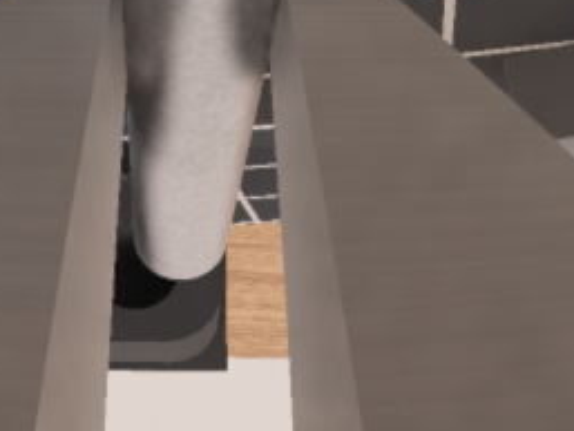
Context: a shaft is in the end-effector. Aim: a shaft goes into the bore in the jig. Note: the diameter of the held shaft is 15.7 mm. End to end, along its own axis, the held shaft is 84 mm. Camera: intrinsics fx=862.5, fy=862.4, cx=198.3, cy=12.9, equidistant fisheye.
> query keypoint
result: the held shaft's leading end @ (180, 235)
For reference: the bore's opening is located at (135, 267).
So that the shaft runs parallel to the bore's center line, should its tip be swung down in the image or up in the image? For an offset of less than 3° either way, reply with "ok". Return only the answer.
Up
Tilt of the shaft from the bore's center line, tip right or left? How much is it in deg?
Left, 3°
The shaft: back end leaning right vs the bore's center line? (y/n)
Yes
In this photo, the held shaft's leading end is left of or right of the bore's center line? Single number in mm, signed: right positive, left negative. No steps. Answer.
9.3
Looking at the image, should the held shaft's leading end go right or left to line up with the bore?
Left
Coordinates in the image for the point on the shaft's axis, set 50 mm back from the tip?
(193, 85)
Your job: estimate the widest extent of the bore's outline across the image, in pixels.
87 px
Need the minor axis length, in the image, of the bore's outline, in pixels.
84 px
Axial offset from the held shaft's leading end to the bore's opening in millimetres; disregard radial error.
Unclear when looking along the axis: probably 21 to 39 mm. A look from the side would settle it.
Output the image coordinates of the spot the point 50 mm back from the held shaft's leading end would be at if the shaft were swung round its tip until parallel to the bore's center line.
(172, 128)
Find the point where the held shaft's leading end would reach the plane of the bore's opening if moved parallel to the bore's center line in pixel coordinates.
(183, 265)
